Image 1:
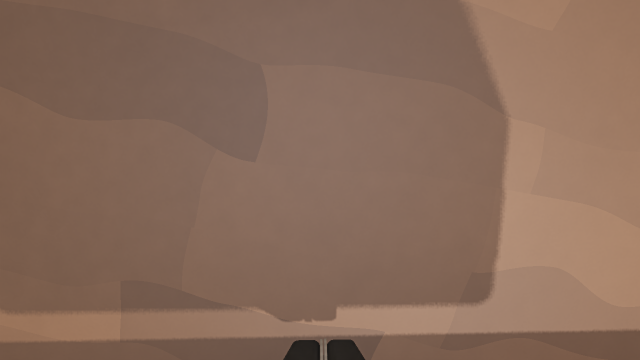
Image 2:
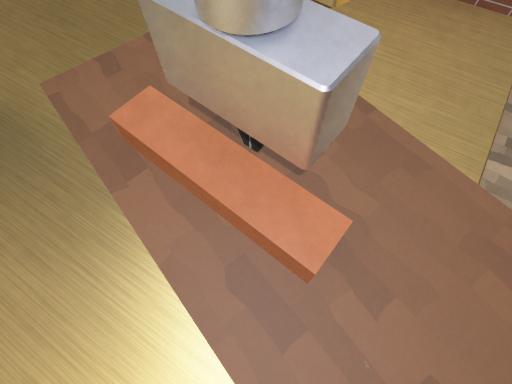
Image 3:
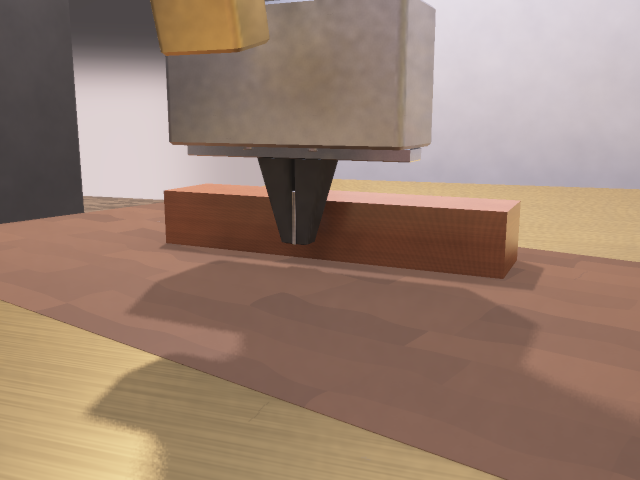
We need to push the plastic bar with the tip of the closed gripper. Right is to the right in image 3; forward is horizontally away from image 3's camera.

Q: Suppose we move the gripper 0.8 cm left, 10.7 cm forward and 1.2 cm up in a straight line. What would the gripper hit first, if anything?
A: The plastic bar
